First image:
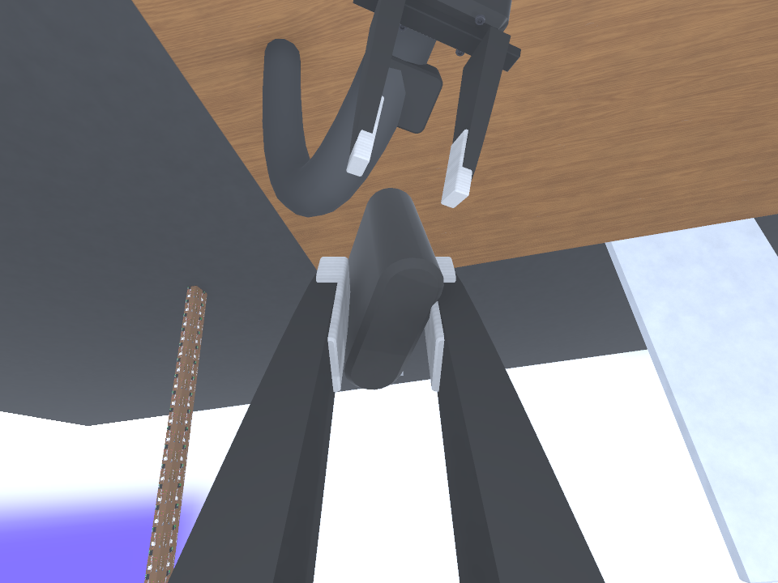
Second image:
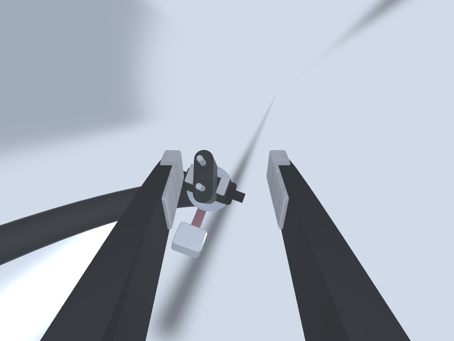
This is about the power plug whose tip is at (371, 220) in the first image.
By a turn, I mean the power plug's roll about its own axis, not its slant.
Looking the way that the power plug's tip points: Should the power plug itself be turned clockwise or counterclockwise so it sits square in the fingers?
Counterclockwise

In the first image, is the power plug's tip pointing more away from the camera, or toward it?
Away

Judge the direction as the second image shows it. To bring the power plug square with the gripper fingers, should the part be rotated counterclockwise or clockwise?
Clockwise

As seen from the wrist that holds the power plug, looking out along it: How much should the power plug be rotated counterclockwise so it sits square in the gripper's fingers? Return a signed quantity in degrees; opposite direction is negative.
+19
